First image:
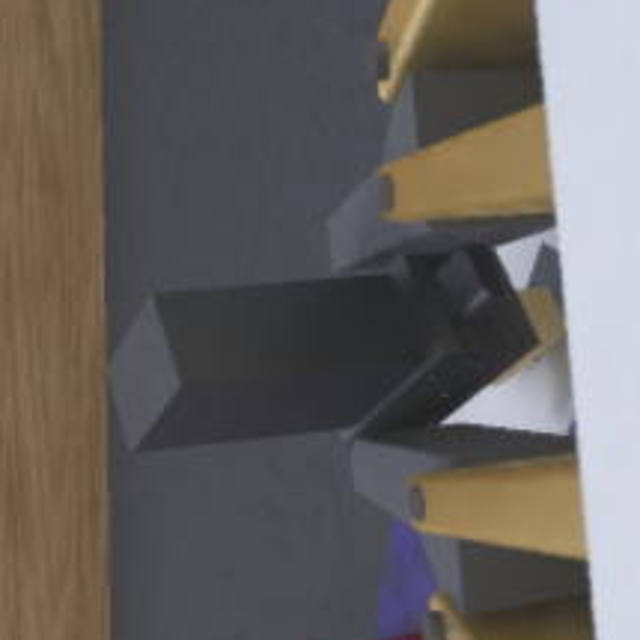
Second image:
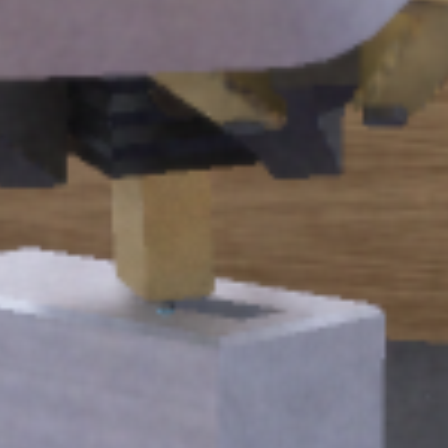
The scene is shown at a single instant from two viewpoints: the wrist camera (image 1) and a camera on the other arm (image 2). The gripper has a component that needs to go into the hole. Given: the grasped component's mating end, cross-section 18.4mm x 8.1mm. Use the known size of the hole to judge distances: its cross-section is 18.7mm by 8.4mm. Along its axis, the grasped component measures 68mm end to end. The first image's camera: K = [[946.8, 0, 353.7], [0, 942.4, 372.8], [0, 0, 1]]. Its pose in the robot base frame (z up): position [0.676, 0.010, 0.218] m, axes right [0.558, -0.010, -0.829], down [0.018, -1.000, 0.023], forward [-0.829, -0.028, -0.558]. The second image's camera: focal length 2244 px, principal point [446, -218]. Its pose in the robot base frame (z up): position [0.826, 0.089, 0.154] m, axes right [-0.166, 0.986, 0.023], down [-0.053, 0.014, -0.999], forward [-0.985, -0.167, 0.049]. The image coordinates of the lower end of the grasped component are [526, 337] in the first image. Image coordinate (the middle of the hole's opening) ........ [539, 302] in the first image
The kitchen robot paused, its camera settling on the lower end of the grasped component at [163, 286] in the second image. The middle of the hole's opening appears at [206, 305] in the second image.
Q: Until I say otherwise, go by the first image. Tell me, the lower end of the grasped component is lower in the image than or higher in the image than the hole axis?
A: Lower

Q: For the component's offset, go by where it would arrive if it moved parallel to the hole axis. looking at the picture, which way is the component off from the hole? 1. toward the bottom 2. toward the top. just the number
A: 1

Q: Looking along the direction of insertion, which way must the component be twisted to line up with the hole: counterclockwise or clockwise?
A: counterclockwise

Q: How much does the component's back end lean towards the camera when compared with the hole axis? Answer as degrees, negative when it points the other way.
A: +2

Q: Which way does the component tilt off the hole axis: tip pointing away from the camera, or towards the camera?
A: Away

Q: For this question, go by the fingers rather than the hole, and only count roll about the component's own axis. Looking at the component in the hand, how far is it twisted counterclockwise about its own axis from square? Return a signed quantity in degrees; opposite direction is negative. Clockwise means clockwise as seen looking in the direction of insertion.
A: +26

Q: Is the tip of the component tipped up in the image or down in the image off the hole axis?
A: Up

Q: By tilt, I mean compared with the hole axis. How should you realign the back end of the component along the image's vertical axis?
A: Tilt it up
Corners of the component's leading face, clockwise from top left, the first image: [486, 344], [550, 290], [570, 331], [504, 382]
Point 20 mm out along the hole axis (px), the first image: [446, 300]
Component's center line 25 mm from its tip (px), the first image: [410, 349]
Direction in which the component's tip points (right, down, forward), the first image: [0.81, -0.09, 0.58]
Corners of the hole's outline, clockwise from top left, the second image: [126, 299], [174, 291], [288, 310], [241, 320]
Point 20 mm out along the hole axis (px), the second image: [211, 137]
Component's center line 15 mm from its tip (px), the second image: [157, 162]
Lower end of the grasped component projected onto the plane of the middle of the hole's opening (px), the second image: [163, 300]
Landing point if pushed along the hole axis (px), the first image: [533, 337]
